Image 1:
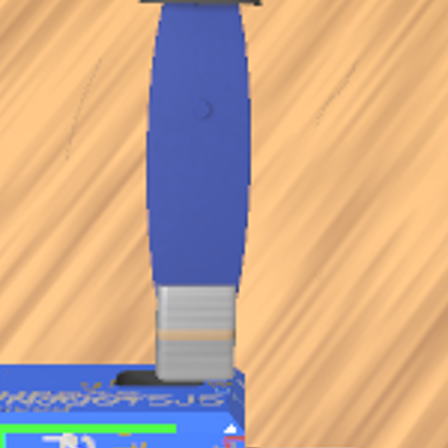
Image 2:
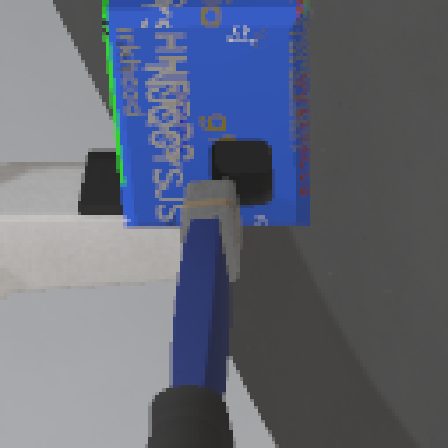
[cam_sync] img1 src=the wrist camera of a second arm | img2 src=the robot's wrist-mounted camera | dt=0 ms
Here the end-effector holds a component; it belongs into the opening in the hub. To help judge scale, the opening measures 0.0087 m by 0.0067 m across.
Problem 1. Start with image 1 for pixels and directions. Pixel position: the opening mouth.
[160, 378]

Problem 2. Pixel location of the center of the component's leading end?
[194, 373]

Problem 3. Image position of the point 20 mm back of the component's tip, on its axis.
[197, 171]

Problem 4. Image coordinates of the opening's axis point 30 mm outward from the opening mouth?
[157, 80]

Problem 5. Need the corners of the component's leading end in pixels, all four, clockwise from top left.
[155, 366], [230, 366], [235, 380], [156, 380]

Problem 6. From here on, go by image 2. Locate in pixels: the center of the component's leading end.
[214, 206]

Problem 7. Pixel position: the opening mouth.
[241, 172]

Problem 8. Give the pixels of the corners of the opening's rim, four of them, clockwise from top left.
[209, 140], [270, 140], [272, 204], [213, 204]

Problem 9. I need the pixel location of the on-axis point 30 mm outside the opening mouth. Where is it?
[229, 345]

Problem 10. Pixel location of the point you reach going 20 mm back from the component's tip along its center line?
[203, 321]

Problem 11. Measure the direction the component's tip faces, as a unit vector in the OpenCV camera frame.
[0.01, -0.65, 0.76]

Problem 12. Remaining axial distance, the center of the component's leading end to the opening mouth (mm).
1.3 mm

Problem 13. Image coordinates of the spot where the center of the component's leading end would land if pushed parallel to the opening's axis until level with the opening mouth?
[215, 199]

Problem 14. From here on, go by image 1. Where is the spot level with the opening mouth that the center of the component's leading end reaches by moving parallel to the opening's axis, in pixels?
[194, 386]

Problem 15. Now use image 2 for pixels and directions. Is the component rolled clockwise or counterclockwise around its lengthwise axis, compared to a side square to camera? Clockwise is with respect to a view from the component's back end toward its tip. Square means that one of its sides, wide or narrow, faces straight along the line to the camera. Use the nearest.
Counterclockwise

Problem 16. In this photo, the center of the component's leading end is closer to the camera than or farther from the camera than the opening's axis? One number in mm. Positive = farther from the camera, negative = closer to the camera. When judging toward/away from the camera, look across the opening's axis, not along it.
3.9

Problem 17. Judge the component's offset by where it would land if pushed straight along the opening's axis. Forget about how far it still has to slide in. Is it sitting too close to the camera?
No

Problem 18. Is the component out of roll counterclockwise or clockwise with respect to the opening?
Counterclockwise

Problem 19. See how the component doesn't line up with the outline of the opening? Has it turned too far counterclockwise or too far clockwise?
counterclockwise

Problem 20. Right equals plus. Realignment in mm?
2.8 mm

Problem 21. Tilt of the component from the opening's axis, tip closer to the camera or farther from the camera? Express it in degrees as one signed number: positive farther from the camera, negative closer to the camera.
-1

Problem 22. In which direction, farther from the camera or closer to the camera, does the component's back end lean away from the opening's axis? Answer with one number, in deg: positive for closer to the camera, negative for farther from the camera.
-1

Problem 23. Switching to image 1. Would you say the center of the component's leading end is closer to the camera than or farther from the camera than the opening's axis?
Closer

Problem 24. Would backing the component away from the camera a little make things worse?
No

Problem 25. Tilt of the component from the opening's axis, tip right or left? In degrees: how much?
1 deg left
